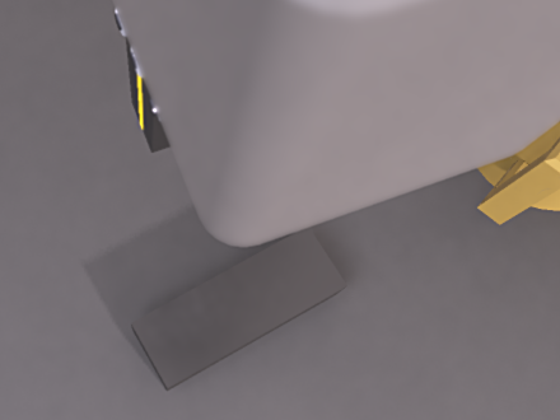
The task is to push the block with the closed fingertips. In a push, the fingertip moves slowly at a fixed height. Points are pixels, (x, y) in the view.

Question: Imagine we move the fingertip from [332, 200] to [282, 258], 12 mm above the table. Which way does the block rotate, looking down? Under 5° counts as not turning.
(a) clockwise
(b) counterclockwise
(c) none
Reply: c
